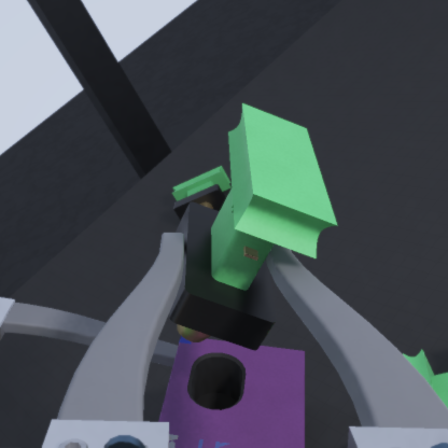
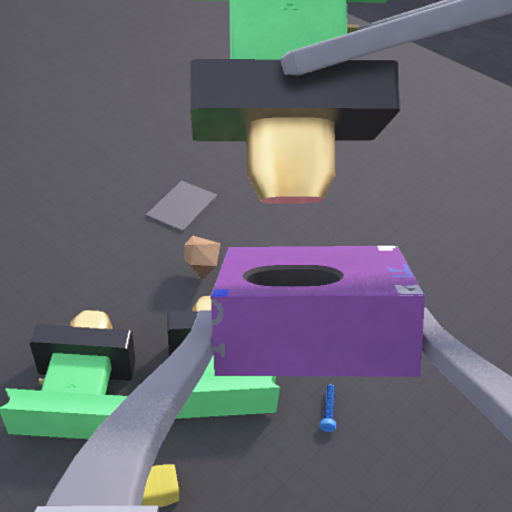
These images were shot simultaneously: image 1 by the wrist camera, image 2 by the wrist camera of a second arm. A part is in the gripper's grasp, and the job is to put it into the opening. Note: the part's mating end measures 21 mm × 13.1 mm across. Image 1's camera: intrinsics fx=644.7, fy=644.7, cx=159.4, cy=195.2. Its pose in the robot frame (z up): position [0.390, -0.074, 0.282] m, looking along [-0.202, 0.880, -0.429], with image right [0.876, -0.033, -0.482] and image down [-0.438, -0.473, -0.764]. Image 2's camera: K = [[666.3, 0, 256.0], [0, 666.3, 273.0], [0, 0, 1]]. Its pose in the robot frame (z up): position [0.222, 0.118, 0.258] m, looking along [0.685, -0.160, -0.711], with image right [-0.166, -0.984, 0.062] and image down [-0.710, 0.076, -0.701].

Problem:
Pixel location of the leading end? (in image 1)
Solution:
(191, 325)

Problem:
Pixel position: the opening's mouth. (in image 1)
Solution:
(217, 379)

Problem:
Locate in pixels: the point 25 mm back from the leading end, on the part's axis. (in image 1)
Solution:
(223, 265)

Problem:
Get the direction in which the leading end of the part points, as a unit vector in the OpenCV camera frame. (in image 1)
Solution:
[-0.36, 0.80, 0.49]

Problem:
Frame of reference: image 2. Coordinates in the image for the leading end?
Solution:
(292, 200)

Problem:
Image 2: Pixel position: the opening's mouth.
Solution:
(293, 275)

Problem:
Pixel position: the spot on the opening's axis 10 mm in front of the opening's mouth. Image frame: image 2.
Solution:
(292, 237)

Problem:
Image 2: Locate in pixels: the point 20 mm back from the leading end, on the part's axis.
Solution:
(289, 116)

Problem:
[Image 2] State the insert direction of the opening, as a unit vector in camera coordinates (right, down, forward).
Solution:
[0.02, 0.95, 0.30]

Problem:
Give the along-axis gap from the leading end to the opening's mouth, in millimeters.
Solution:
21.3

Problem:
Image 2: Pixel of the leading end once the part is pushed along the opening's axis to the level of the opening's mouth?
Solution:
(292, 286)

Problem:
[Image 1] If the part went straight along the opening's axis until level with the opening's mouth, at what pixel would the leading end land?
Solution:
(190, 376)

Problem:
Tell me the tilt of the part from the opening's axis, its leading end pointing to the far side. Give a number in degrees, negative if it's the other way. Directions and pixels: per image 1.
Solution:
1

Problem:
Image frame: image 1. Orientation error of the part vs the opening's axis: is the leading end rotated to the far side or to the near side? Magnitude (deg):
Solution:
1° to the far side

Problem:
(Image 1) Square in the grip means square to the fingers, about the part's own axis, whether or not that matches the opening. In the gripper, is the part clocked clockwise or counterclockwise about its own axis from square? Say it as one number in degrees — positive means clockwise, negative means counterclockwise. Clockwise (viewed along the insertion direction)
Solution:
2

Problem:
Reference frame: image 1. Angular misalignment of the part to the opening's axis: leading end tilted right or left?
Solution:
left

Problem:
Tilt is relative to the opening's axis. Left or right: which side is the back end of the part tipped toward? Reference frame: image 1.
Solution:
Right

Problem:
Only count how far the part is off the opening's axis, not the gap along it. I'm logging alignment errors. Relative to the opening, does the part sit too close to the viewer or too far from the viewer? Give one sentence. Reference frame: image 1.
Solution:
It sits too far from the viewer.

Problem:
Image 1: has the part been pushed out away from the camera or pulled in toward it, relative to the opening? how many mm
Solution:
pushed out away from the camera, 1.0 mm

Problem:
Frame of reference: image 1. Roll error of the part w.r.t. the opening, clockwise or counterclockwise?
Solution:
counterclockwise

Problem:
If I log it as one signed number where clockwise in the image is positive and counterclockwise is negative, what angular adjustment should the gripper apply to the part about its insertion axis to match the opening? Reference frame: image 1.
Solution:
8°
